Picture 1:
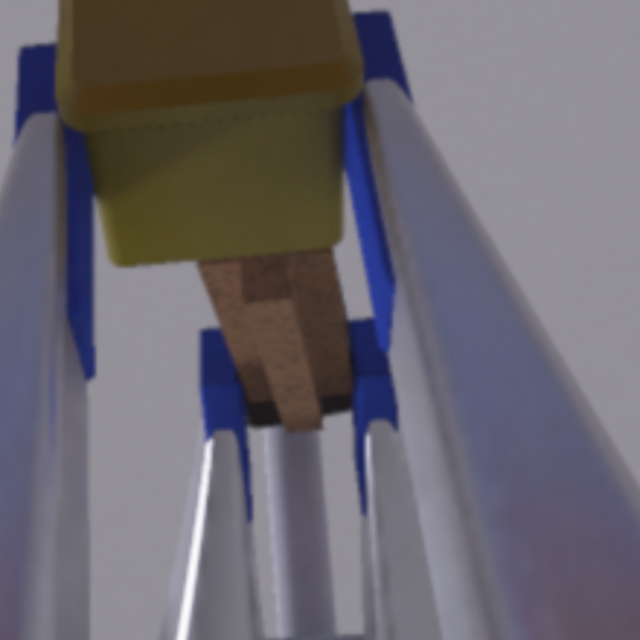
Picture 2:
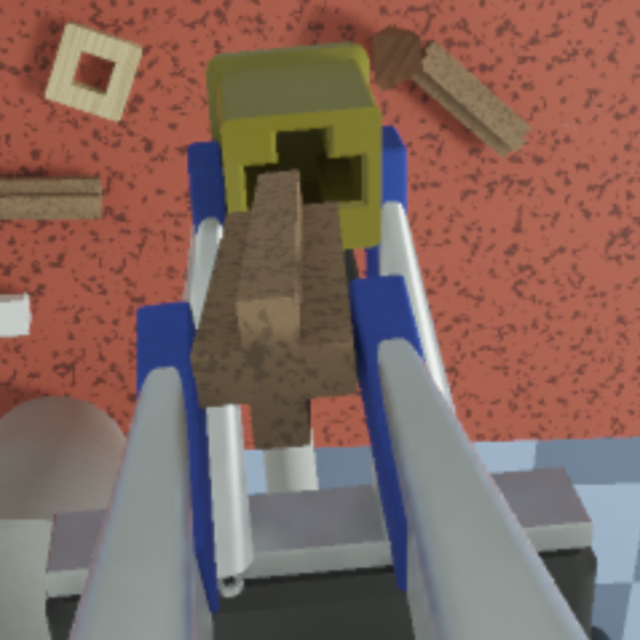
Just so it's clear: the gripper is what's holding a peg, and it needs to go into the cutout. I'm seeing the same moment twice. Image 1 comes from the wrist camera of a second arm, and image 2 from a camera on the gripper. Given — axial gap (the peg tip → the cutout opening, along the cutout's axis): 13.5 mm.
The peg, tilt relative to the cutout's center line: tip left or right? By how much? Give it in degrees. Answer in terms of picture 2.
4° right
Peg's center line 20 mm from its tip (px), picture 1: [280, 304]
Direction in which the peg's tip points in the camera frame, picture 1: [-0.15, -0.56, -0.82]
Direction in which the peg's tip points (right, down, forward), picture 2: [0.06, -0.33, 0.94]
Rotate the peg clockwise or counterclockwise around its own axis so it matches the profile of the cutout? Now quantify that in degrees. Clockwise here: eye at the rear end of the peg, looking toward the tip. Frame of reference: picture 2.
3° clockwise
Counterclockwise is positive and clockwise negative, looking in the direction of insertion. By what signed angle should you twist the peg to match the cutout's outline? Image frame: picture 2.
-3°
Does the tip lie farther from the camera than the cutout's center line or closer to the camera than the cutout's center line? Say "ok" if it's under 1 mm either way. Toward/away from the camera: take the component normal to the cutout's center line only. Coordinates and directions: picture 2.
Closer
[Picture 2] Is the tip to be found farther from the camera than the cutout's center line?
No
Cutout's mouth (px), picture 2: [304, 185]
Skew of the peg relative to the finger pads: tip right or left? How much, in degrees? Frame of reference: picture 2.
4° right
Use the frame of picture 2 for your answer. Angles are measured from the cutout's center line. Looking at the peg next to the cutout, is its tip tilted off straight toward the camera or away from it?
Its tip is tilted off away from the camera.
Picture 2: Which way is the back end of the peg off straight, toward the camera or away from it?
Toward the camera, by 14°.
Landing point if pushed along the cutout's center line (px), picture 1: [256, 154]
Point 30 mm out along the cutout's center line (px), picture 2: [330, 297]
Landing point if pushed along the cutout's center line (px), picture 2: [275, 180]
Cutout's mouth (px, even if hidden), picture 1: [218, 167]
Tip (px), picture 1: [262, 237]
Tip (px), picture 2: [284, 226]
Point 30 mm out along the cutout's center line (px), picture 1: [234, 336]
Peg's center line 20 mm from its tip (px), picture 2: [281, 273]
